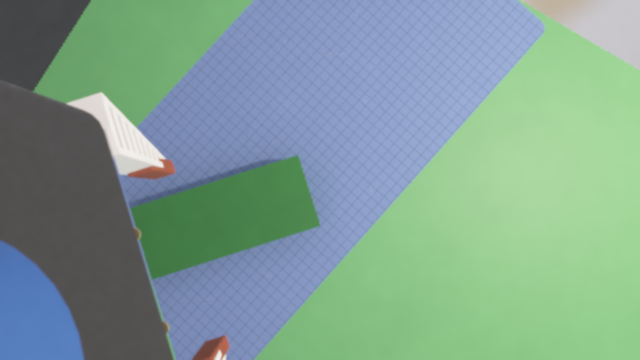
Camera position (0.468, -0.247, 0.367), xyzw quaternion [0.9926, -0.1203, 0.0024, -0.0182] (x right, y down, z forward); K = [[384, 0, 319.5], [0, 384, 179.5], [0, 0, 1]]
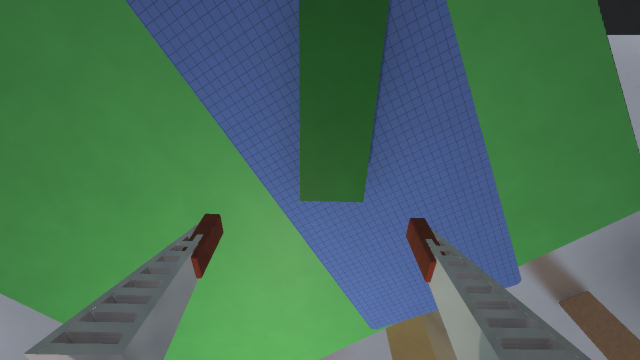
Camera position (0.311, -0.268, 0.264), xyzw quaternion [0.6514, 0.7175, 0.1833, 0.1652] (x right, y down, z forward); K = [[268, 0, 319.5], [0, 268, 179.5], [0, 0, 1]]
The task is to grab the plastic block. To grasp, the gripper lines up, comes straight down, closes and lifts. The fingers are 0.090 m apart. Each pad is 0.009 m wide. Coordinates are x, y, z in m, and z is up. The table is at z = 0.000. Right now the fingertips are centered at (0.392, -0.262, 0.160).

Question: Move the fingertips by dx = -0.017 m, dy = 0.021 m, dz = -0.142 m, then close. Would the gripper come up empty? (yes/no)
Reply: no

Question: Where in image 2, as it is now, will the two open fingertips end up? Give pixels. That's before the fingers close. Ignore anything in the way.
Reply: (293, 115) and (390, 117)
